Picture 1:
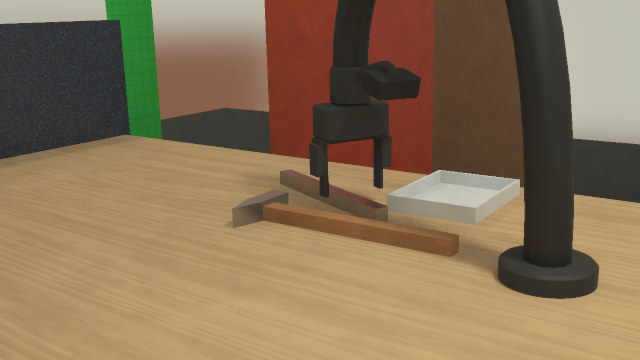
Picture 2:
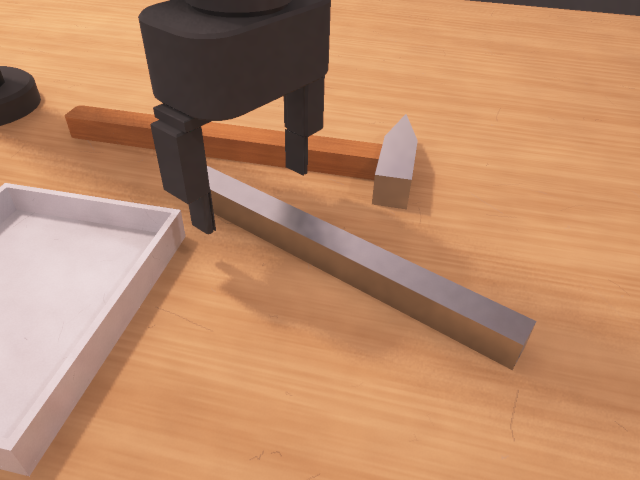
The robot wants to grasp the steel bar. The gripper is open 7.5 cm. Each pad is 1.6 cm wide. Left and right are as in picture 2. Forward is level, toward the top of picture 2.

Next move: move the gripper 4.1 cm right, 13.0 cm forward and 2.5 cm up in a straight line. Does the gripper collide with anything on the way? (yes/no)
no
